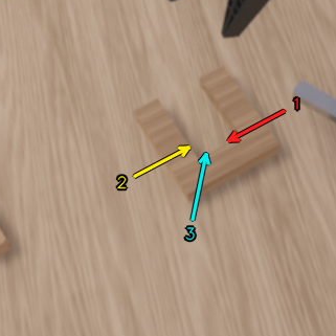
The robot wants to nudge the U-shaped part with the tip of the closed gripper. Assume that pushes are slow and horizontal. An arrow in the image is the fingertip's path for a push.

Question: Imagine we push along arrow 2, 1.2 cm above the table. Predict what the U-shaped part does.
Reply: It slides along with almost no turn.
